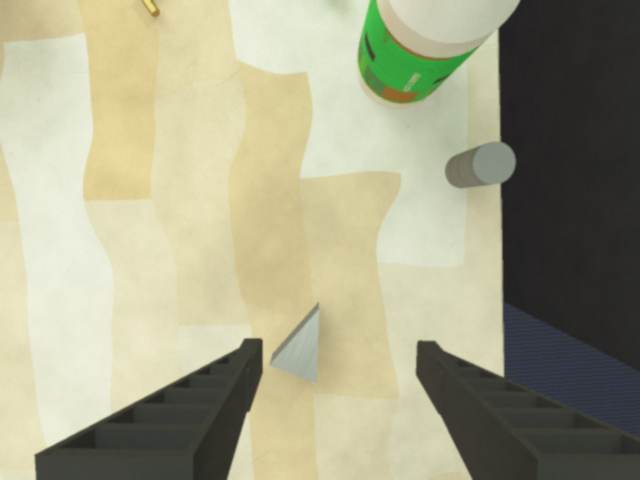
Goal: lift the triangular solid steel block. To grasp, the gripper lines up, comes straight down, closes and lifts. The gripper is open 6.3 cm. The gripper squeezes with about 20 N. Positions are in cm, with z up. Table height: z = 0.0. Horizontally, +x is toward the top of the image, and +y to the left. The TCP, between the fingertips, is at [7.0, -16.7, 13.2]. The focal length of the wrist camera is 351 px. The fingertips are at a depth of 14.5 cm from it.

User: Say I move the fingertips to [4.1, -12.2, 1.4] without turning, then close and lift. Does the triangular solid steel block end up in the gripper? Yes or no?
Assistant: No
